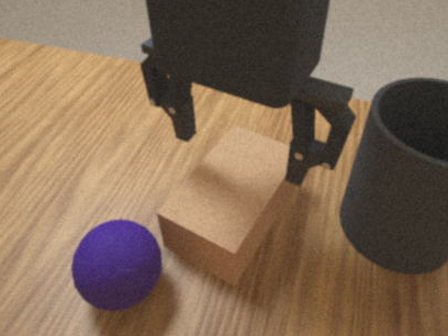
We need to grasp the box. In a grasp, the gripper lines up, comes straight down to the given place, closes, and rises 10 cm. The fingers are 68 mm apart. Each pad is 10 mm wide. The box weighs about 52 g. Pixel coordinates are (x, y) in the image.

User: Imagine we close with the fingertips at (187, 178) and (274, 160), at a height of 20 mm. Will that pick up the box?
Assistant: No
